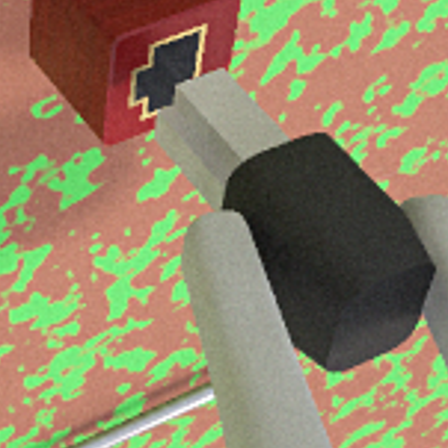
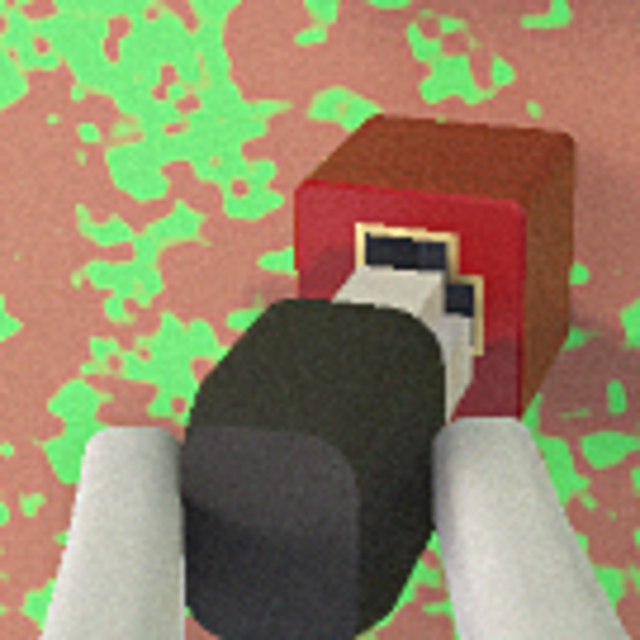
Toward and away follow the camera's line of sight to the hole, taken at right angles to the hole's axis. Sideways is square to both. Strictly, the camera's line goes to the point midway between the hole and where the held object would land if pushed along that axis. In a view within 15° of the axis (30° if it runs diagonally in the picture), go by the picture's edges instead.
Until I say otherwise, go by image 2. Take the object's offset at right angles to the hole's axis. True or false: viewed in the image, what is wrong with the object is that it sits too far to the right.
True
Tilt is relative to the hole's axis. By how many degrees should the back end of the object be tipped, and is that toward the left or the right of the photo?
2°, toward the left.
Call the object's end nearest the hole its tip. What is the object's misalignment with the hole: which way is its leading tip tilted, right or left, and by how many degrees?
Left, 2 degrees
